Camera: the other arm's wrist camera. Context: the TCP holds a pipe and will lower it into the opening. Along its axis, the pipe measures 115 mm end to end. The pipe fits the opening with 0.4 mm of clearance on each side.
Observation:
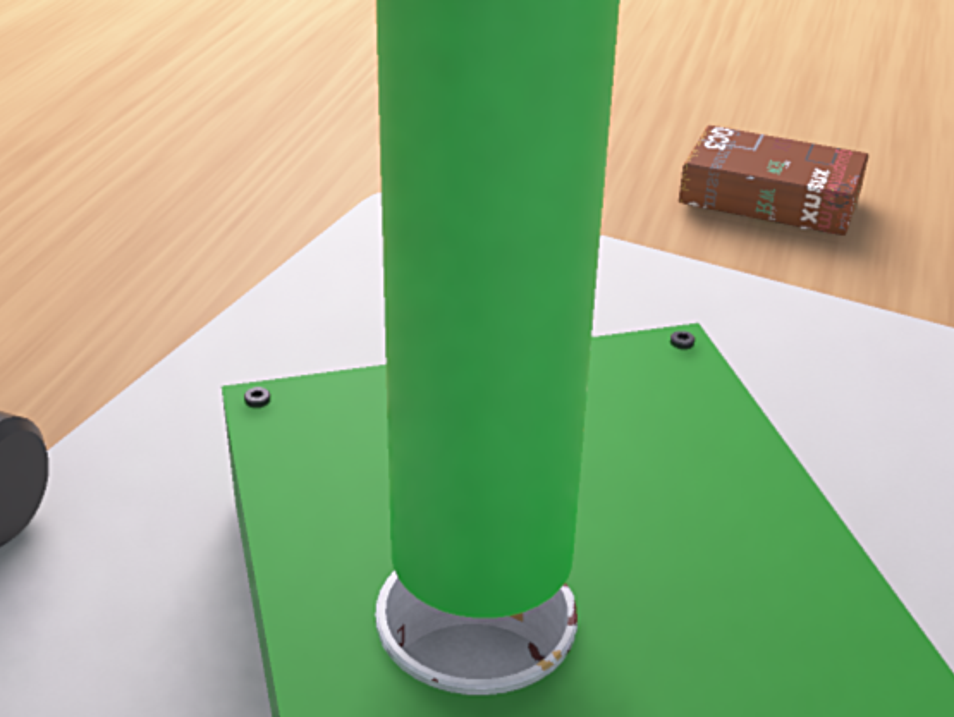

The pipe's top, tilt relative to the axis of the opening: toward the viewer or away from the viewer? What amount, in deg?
away, 1°
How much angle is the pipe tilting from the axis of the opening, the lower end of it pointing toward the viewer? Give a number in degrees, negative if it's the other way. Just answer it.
1
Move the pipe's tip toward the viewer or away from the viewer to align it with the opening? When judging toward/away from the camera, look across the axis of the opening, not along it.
toward
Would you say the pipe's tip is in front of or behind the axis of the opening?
behind
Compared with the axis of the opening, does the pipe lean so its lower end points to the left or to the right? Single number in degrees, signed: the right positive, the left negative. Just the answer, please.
0
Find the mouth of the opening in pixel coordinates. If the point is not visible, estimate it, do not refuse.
(476, 608)
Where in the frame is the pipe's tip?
(482, 552)
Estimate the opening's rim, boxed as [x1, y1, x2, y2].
[385, 546, 567, 679]
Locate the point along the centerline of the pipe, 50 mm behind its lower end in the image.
(491, 212)
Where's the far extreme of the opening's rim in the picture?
(478, 545)
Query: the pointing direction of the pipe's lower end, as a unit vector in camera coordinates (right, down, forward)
[-0.01, 0.81, 0.59]
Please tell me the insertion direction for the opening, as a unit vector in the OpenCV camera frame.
[-0.01, 0.80, 0.60]
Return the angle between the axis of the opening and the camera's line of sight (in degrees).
44°
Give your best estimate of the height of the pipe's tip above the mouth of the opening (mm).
9.4 mm
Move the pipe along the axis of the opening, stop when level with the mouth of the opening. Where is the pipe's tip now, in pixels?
(480, 603)
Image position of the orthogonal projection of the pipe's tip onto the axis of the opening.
(478, 558)
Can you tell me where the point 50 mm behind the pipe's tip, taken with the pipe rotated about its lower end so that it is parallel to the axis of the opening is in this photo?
(493, 216)
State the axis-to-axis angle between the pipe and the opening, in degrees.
1°
